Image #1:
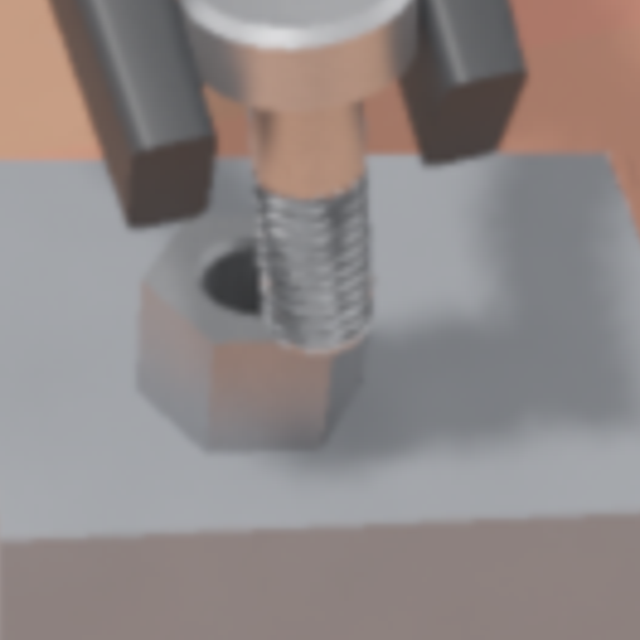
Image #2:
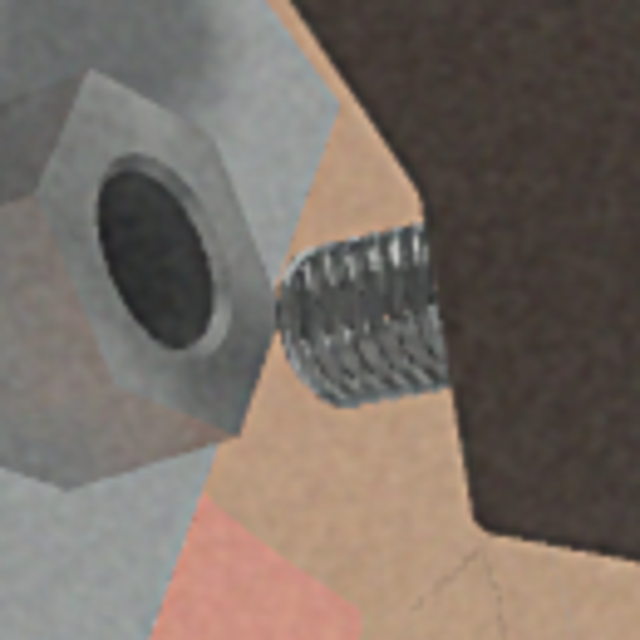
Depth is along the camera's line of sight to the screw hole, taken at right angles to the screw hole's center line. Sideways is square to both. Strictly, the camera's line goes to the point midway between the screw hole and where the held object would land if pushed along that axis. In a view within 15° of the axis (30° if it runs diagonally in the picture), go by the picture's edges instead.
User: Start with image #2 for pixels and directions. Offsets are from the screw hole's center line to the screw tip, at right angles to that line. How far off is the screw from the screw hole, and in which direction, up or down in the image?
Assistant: 6.9 mm down

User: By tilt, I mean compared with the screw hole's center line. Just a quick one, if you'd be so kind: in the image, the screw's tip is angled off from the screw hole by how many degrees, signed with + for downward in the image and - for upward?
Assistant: -5°

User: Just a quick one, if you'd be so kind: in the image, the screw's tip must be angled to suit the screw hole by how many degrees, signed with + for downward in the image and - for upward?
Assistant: +5°

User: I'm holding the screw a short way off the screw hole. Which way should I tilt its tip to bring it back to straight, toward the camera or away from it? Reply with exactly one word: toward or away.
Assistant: toward

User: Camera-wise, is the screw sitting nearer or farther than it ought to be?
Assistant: farther

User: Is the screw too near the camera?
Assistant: No

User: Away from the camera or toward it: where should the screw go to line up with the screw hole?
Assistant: Toward it
